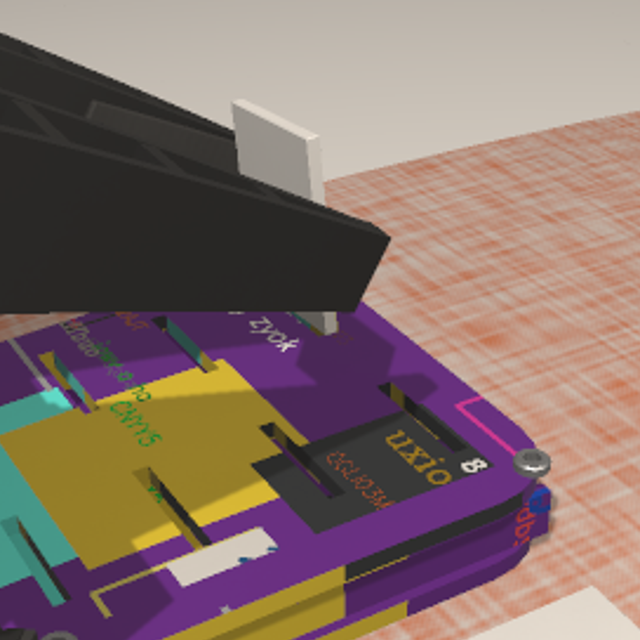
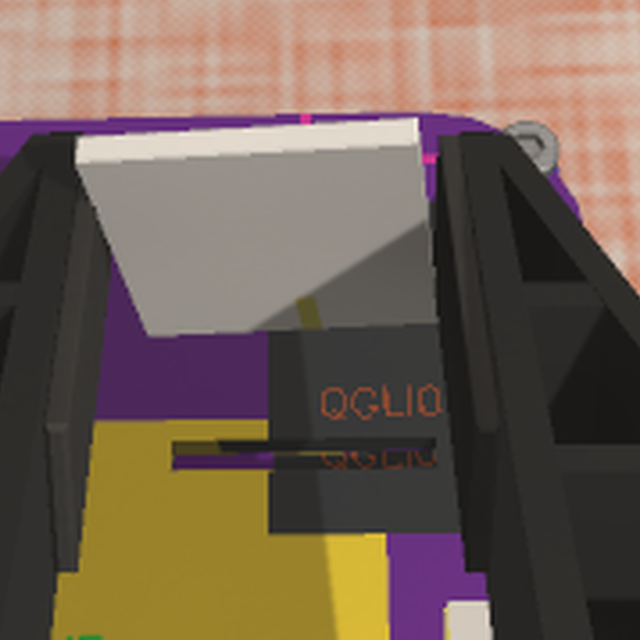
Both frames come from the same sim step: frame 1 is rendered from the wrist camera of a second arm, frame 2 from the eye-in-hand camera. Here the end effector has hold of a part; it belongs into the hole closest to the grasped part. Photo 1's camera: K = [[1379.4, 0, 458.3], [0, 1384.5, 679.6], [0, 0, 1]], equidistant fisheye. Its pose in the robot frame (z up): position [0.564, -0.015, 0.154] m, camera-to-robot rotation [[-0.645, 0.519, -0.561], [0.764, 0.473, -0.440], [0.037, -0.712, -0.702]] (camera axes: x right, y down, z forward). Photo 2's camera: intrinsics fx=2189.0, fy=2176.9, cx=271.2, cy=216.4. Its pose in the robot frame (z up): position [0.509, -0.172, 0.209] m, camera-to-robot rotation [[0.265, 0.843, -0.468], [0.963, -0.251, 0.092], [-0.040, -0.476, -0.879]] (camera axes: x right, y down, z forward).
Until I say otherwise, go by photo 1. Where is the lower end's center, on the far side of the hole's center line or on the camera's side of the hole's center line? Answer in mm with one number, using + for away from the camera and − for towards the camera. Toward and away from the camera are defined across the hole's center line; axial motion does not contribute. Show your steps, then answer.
Photo 1: lower end at (294, 306), hole at (300, 458)
Photo 2: lower end at (292, 318), hole at (303, 454)
Let g be the gap along the axis, d the offset away from photo 1's camera, and s the offset to the right in photo 1
s ≈ 0.0 mm
In photo 1 it looks 24.1 mm out along the axis: 0.82 g + 0.58 d = 24.1
In photo 2 it looks -0.1 mm across the axis (right is positive): -0.85 d + 0.52 s = -0.1
Solving: g = 29.3 mm, d = 0.1 mm
Answer: 0.1

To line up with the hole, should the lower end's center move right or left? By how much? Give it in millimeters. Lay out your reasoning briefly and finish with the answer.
Lower end at (294, 306), hole at (300, 458)
Gap along the axis ≈ 29.5 mm
Pushed straight in, it lands at (300, 458)
Its miss has a component of 0.3 px left
Scale that way ≈ 5.86 px/mm
Offset = 0.3 / 5.86 = 0.1 mm
Answer: 0.1 mm right

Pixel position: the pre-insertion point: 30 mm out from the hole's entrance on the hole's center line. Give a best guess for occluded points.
(294, 304)

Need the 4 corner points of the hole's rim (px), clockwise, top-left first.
(257, 426), (273, 421), (346, 493), (329, 499)

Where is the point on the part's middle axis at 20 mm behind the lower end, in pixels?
(281, 191)

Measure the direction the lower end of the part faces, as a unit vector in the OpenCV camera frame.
[0.04, 0.74, 0.68]

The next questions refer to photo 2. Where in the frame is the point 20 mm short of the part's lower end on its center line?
(264, 214)

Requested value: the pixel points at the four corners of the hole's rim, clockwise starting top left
(171, 440), (436, 436), (437, 467), (170, 471)

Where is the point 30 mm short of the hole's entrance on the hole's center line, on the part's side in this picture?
(293, 316)

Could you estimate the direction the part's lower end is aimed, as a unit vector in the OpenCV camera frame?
[0.11, 0.43, 0.89]

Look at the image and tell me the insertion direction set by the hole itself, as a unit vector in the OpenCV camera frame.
[0.04, 0.48, 0.88]

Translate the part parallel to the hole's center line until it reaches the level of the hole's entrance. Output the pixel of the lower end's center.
(302, 454)

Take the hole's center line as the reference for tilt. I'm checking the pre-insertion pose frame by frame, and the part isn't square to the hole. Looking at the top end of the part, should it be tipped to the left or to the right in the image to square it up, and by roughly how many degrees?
To the right, about 4°

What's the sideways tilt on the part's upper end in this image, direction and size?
Left, 4°
